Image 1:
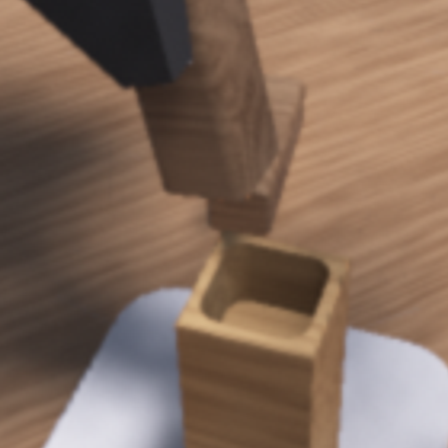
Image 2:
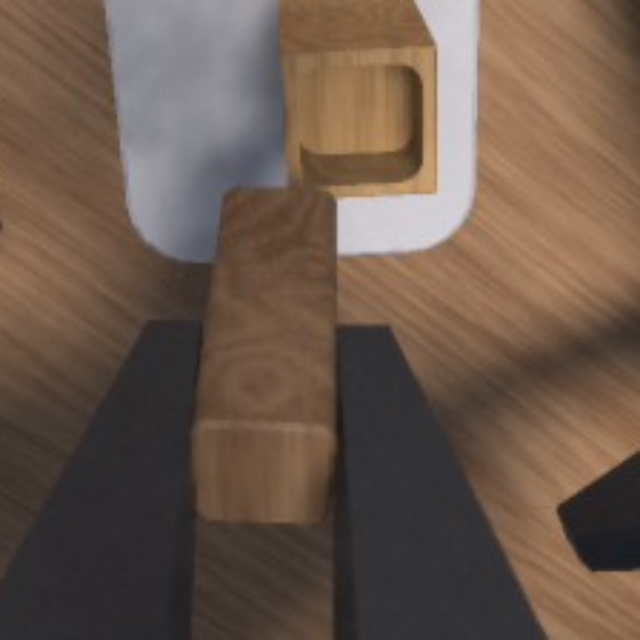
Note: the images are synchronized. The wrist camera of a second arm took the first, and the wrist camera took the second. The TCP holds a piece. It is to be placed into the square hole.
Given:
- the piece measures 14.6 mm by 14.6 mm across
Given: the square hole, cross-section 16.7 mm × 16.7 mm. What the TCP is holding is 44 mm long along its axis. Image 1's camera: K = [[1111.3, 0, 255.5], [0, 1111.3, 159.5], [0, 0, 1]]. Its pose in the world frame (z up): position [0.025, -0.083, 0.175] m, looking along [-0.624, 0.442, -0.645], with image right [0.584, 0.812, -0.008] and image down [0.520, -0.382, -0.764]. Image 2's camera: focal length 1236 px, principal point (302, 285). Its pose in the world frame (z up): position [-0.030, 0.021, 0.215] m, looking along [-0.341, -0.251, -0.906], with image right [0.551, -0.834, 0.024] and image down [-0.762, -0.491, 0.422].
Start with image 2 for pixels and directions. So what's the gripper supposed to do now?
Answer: Swing the piece's back end 4° right and 12° toward the camera, pivoting on its tip. Turn it 4° counterclockwise, as seen from its back end. Move the piece 12 mm right and 10 mm toward the camera. Then guide it straight in.

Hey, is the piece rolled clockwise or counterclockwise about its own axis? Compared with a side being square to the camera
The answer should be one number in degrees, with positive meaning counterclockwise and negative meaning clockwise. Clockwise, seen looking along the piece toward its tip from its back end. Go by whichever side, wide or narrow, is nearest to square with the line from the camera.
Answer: +2
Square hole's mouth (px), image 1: (265, 288)
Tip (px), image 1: (223, 171)
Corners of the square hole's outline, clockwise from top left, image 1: (231, 238), (335, 262), (304, 343), (192, 316)
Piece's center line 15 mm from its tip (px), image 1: (201, 86)
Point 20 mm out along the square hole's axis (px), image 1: (265, 186)
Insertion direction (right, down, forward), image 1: [0.01, 0.76, 0.65]
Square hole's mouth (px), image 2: (361, 126)
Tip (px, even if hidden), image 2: (279, 232)
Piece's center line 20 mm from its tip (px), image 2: (272, 330)
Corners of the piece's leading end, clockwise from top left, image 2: (227, 186), (333, 191), (328, 275), (227, 271)
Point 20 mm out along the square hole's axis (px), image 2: (372, 177)
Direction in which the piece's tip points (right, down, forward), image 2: [0.03, -0.61, 0.79]
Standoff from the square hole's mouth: 10 mm
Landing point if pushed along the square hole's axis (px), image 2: (278, 203)
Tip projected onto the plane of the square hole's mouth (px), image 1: (224, 221)

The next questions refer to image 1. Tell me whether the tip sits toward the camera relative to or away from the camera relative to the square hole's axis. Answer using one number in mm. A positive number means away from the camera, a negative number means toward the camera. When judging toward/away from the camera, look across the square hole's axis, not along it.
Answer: +14

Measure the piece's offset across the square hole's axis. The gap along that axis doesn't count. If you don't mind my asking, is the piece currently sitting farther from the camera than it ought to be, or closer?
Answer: farther
